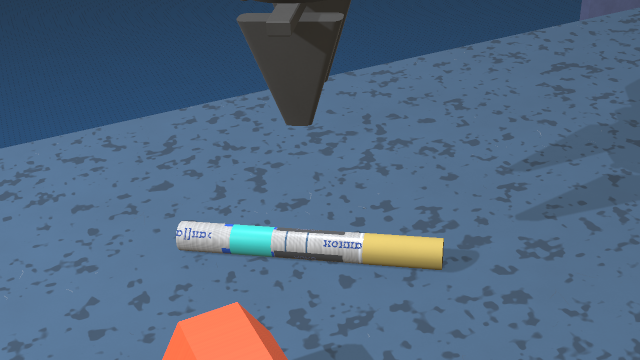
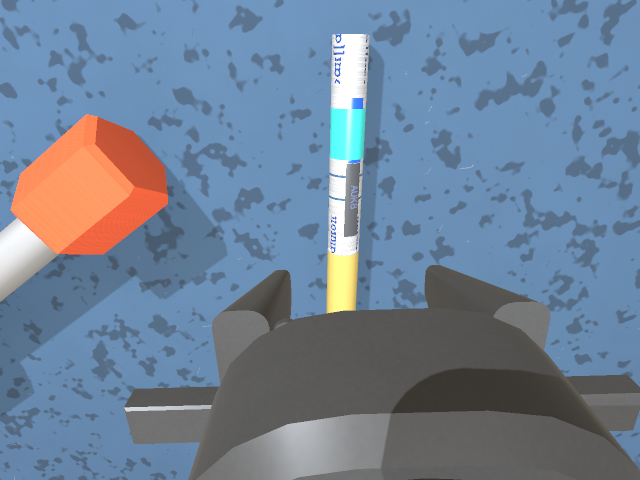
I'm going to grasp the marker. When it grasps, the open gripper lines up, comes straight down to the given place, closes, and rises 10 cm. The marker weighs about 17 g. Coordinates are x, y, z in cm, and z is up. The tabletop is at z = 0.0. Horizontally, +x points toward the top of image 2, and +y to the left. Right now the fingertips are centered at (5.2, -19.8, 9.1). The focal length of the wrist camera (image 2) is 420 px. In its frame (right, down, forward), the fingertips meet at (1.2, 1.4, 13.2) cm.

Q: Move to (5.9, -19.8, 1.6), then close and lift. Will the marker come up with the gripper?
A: No

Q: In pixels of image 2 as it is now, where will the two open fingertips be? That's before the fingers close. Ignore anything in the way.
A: (299, 197) and (388, 194)

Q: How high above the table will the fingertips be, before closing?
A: 1.6 cm
